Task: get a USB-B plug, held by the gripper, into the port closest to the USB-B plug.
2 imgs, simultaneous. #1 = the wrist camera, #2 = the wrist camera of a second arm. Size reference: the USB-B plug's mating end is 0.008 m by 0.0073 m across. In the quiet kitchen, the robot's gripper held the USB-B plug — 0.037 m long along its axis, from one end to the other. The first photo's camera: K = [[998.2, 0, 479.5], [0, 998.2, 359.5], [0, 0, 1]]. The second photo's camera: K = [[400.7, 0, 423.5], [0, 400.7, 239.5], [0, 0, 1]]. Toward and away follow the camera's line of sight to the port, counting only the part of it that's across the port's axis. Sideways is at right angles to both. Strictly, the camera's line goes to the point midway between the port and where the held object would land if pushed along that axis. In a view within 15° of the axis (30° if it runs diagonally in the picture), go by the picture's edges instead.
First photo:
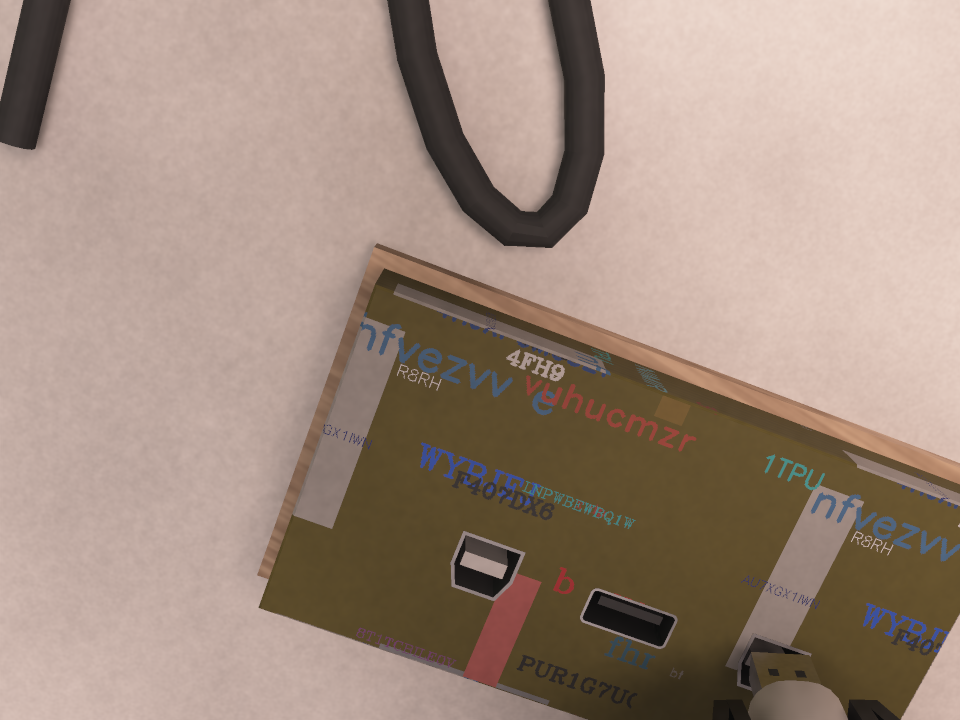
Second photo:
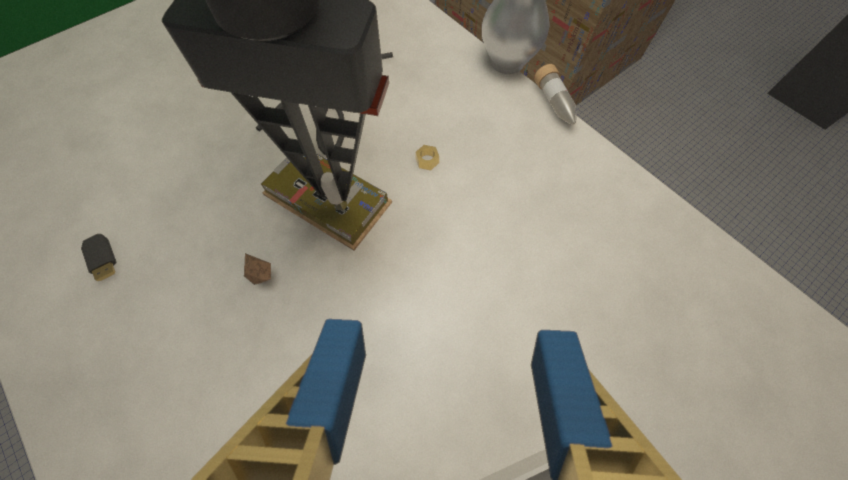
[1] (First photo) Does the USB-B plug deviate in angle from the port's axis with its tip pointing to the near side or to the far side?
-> far side
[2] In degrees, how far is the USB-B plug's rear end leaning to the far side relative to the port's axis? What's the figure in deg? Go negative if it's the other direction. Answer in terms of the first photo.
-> -6
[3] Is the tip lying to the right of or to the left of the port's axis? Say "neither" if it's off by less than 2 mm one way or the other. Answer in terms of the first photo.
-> neither
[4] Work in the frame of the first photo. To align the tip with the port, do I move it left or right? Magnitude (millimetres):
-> 0.5 mm left
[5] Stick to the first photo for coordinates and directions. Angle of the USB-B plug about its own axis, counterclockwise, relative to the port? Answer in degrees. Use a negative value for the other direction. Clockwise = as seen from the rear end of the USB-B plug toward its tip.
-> 21
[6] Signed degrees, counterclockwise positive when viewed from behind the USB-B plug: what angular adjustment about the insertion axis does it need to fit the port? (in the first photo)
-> -21
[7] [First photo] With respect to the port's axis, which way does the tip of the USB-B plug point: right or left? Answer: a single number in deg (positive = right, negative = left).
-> 5
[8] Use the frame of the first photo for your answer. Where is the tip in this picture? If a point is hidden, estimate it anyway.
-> (778, 676)
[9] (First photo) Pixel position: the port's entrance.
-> (769, 668)
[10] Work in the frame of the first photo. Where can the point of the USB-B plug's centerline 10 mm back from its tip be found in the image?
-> (791, 715)
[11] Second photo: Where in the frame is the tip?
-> (341, 206)
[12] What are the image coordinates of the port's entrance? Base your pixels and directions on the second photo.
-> (341, 208)
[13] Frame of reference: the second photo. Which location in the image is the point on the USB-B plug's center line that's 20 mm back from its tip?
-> (334, 191)
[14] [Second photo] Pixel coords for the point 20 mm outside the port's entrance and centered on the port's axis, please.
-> (337, 195)
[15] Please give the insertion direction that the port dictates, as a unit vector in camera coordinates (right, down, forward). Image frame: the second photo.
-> [0.00, 0.43, 0.90]
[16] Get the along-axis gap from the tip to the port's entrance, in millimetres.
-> 3.1
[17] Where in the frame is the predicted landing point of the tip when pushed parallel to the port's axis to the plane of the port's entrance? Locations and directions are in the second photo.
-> (342, 208)
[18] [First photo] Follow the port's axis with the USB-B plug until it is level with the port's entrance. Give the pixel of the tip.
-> (771, 664)
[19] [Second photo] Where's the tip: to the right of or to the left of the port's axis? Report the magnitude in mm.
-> 0.6 mm right
